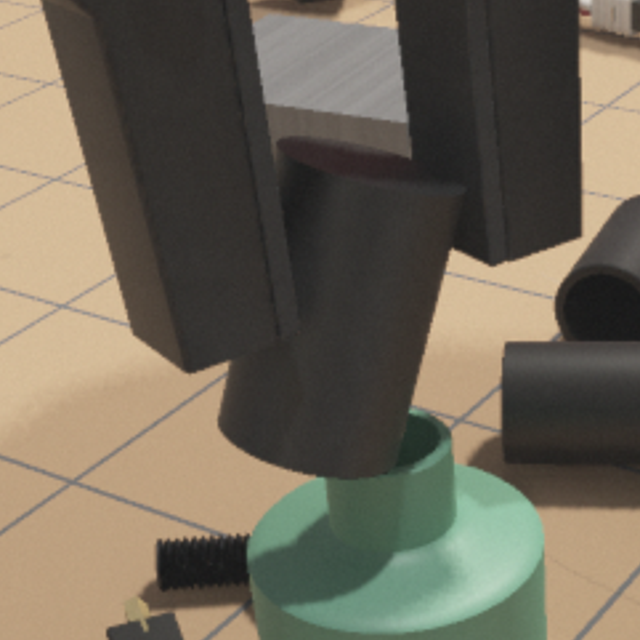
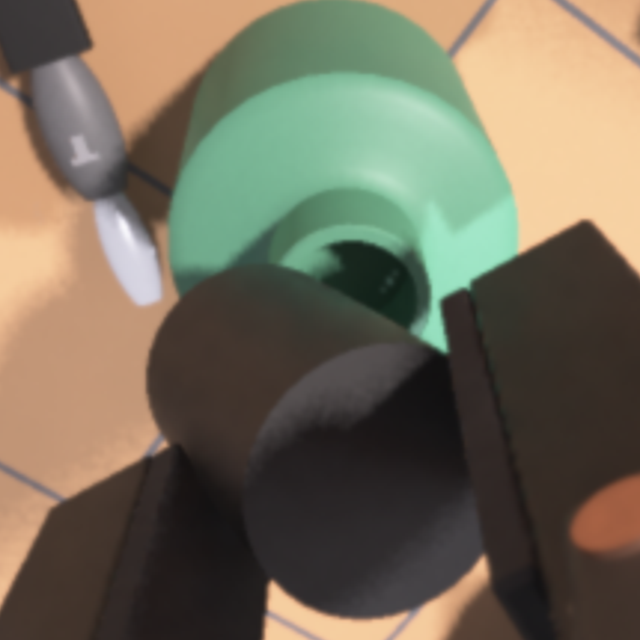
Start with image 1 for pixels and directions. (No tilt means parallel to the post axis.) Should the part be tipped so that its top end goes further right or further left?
left
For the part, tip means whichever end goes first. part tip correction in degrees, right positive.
18
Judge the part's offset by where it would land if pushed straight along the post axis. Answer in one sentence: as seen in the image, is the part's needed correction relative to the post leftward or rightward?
Its needed correction is rightward.
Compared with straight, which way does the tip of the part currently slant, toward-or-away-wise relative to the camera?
Toward the camera
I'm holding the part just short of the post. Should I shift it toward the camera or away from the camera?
I should shift it away from the camera.
